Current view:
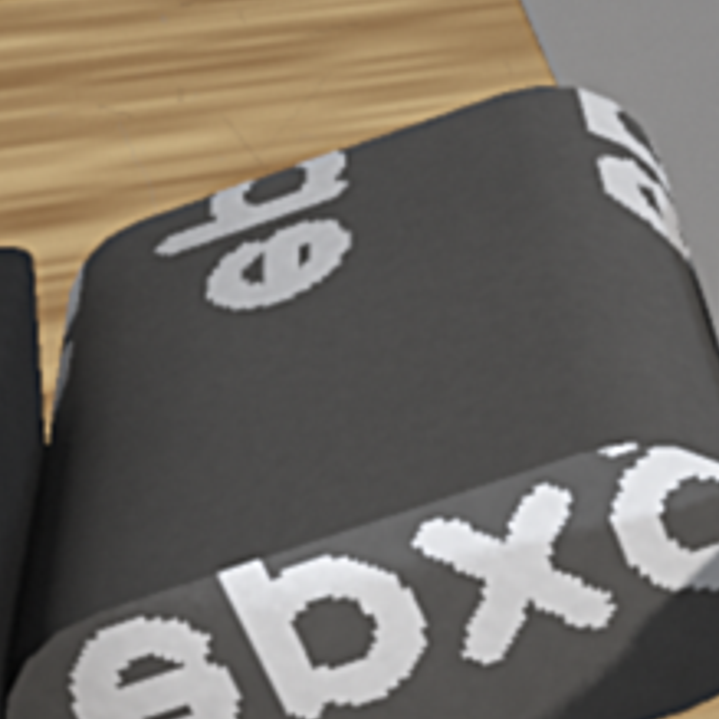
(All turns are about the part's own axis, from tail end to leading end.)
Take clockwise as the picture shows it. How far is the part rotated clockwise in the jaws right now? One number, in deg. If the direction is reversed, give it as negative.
-20.6
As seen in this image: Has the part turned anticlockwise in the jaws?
Yes
